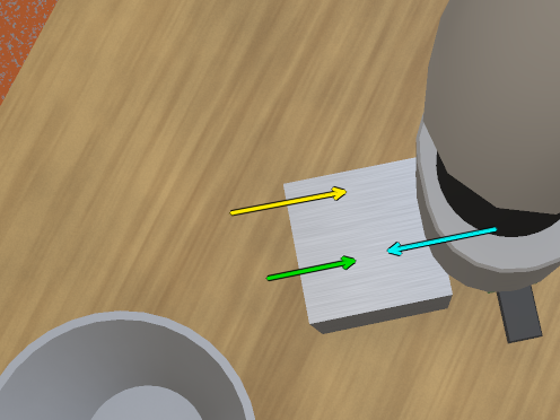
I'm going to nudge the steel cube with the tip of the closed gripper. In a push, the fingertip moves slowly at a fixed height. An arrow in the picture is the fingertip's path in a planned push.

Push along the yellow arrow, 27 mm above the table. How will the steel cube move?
It slides, and turns clockwise by about 20° (seen from above).
